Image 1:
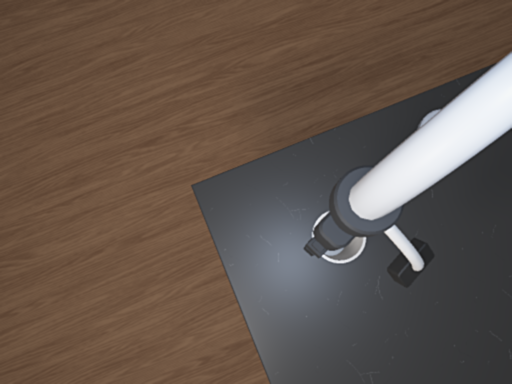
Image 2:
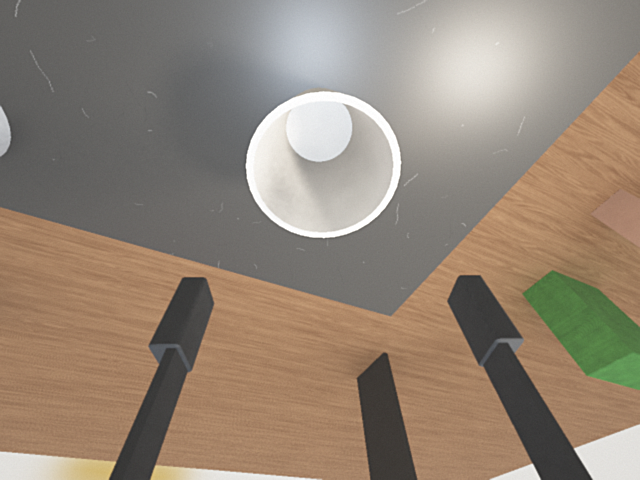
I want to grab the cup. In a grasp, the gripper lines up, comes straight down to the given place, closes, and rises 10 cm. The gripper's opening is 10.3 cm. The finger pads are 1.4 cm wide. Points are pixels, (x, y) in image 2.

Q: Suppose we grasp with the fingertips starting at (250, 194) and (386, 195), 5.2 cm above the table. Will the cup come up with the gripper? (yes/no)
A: no
